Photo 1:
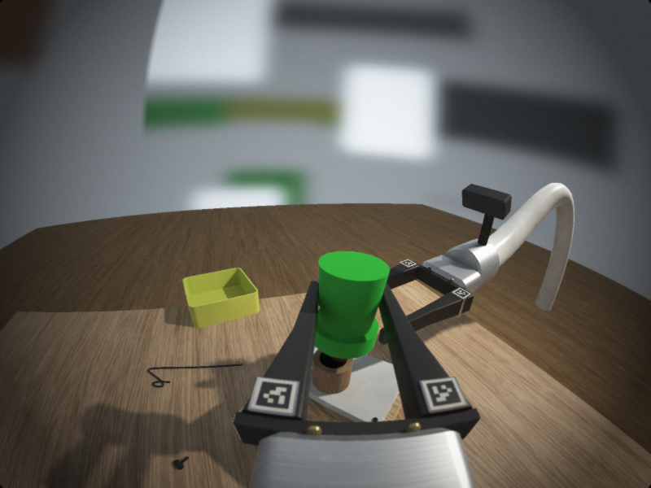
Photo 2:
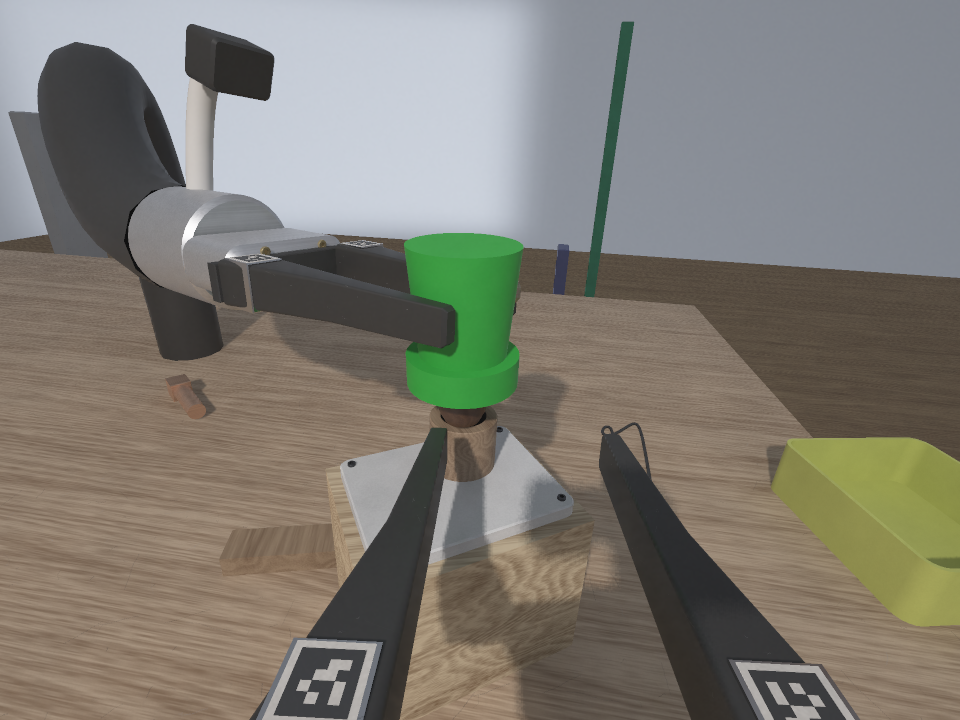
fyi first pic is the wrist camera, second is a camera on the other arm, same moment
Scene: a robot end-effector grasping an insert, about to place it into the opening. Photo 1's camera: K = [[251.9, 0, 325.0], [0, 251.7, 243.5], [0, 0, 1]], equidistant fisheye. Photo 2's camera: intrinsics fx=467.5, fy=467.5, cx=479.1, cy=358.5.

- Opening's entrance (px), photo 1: (333, 358)
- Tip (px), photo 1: (340, 354)
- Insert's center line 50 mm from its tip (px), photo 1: (348, 303)
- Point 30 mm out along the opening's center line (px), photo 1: (336, 330)
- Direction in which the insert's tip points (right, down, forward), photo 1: [-0.09, 0.94, 0.33]
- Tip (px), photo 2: (462, 417)
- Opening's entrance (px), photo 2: (463, 414)
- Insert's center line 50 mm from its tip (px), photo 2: (463, 316)
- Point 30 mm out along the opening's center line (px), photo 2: (465, 357)
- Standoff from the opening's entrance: 2.0 mm
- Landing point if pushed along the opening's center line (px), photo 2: (462, 421)
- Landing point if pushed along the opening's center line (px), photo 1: (339, 356)
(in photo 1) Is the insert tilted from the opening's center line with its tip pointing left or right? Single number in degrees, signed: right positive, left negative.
-1.8
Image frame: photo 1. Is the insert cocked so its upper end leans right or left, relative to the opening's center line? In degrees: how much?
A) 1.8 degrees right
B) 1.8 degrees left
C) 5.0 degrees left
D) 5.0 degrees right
A
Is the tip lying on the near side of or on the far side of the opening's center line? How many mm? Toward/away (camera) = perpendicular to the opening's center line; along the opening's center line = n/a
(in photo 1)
Far side, 3.3 mm
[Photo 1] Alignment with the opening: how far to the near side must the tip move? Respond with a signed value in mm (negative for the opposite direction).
+3.3
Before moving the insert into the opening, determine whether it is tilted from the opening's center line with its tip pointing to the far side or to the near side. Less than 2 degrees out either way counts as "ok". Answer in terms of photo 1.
ok
